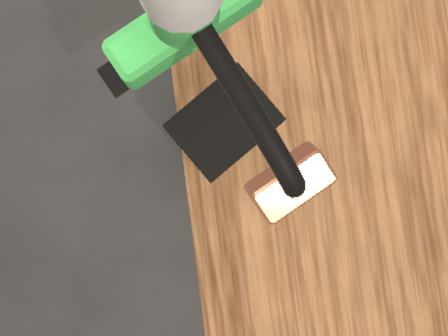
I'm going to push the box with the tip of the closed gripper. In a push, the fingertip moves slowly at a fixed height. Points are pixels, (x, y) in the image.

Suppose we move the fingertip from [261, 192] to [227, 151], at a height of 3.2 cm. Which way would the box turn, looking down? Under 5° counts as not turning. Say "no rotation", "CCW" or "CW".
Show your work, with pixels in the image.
In the image, it goes mostly up.
The center of mass is at [223, 124].
The push's line passes left of the center of mass.
Pushing up, left of the center of mass, turns it clockwise.
Answer: CW
